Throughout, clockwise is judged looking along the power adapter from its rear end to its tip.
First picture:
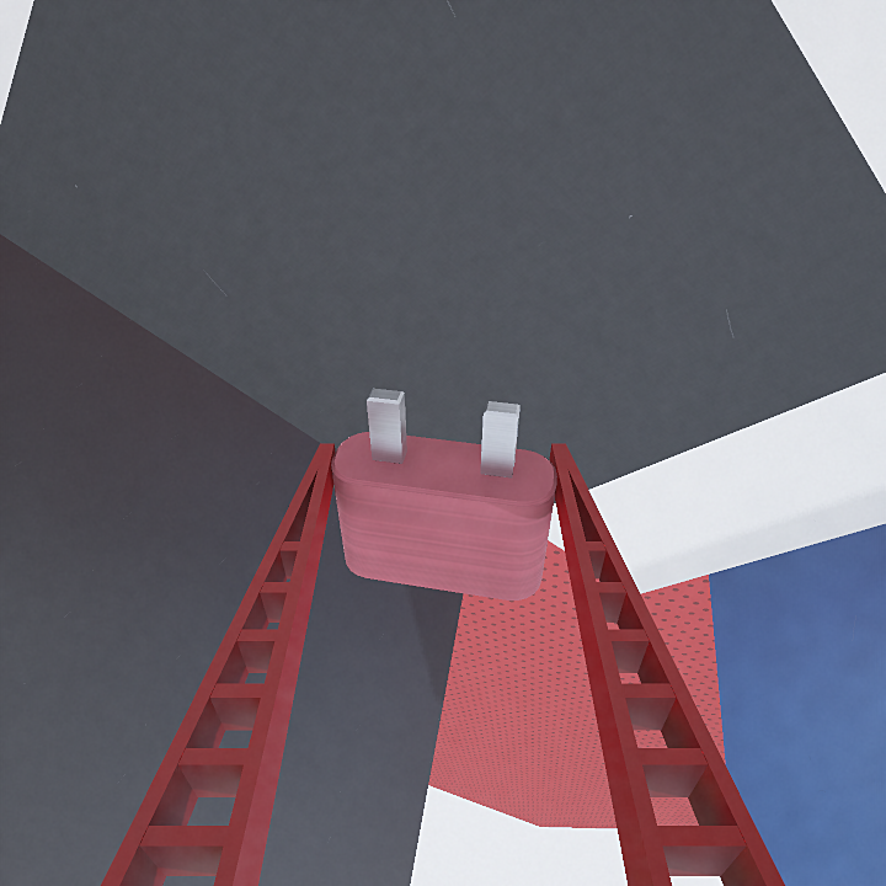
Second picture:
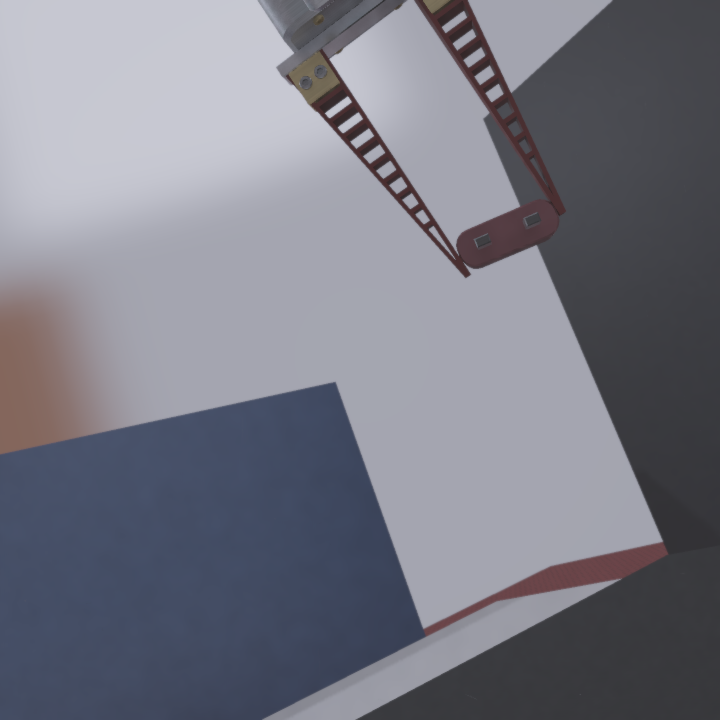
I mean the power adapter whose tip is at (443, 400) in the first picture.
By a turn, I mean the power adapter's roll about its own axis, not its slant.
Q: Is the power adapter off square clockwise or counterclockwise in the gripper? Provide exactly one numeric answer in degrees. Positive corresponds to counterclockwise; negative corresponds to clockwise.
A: +11
